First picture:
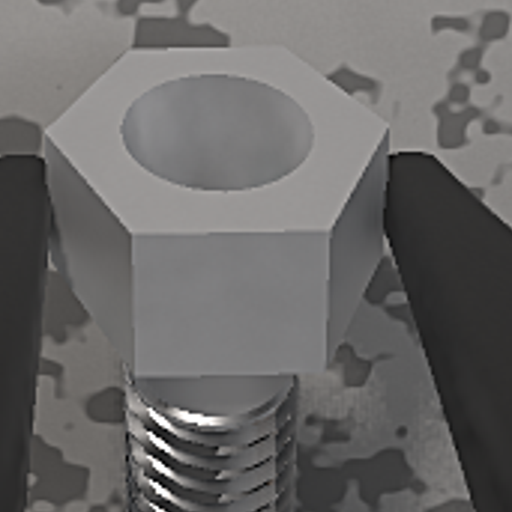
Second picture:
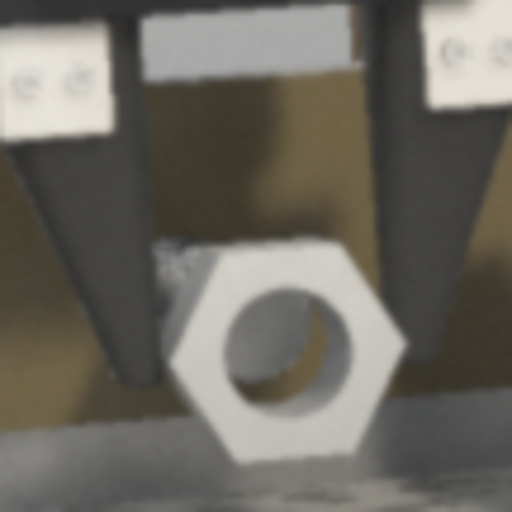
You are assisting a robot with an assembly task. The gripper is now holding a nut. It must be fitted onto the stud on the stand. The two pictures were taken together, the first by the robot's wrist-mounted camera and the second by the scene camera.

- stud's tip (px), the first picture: (210, 348)
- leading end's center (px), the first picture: (216, 259)
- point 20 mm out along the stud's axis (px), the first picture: (212, 196)
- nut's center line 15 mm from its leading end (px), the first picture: (216, 144)
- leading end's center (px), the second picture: (264, 342)
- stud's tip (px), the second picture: (254, 322)
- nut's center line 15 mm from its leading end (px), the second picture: (285, 352)
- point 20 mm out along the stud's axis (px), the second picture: (281, 335)
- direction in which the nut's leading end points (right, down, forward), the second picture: [-0.12, 0.02, 0.99]
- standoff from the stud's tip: 10 mm
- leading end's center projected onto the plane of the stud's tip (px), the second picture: (251, 336)
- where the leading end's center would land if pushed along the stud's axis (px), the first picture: (215, 333)

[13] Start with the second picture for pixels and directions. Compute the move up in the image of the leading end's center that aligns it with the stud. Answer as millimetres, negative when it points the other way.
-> 2

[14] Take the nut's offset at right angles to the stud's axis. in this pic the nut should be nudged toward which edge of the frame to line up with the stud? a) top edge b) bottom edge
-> a

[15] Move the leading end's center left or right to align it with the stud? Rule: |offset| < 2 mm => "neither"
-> neither

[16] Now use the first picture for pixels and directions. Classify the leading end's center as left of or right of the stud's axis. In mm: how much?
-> right, 1 mm

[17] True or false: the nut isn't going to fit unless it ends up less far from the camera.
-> True

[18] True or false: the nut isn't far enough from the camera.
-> False
